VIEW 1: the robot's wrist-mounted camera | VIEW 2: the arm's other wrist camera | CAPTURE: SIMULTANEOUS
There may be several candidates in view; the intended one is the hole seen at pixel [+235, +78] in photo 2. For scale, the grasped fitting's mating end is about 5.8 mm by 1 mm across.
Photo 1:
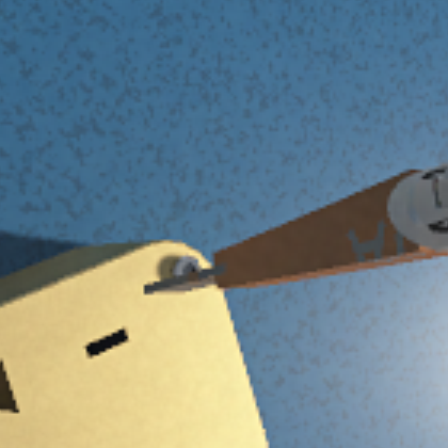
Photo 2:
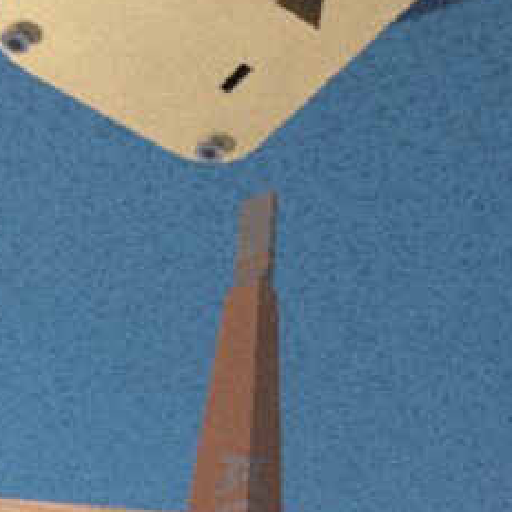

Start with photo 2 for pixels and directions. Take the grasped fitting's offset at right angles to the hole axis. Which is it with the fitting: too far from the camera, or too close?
Too far from the camera, 2.8 mm.
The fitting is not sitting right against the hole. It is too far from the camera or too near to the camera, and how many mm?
Too far from the camera, by 2.8 mm.
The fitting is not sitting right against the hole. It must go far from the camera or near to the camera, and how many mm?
Near to the camera, by 2.8 mm.
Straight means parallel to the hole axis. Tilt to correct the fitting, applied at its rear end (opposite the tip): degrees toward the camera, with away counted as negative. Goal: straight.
3°
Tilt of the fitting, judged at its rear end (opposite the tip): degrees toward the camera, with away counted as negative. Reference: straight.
-3°
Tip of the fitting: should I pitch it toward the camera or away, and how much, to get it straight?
Away, 3°
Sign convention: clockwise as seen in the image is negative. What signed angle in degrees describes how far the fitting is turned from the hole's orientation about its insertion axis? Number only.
-19
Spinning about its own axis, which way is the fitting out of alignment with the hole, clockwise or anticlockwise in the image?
It's out clockwise.
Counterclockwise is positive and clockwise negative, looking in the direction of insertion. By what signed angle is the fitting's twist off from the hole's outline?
-19°
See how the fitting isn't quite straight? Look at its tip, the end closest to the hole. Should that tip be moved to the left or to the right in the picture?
Right
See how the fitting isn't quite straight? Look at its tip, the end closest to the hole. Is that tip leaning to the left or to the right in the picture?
Left
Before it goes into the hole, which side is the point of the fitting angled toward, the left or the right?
It's angled toward the left.
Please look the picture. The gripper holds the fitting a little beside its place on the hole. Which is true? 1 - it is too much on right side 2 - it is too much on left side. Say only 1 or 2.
1
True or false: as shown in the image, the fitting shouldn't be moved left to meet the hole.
False
